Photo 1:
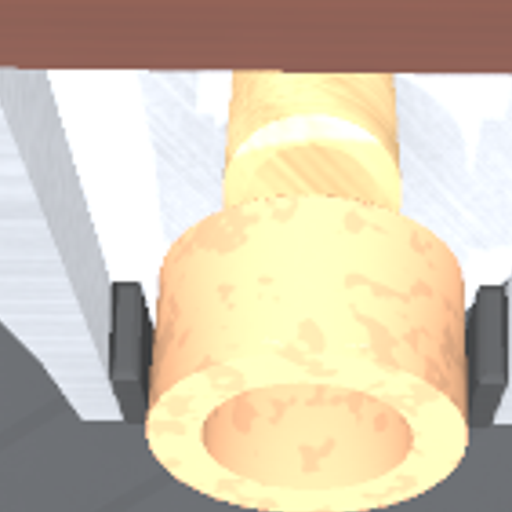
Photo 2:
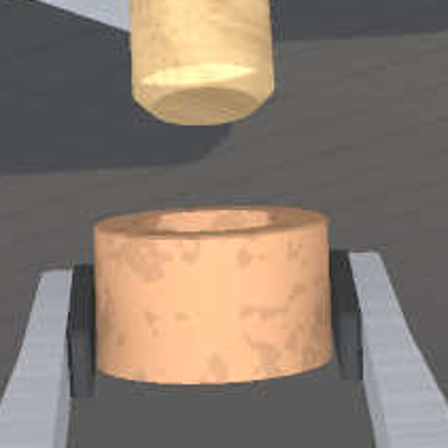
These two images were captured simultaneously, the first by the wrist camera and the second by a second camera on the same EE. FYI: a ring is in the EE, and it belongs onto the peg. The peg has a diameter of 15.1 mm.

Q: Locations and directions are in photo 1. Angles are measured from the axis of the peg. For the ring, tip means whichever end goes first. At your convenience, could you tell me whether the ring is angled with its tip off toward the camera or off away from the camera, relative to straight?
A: Toward
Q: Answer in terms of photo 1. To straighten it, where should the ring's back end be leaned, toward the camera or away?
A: It should be leaned toward the camera.
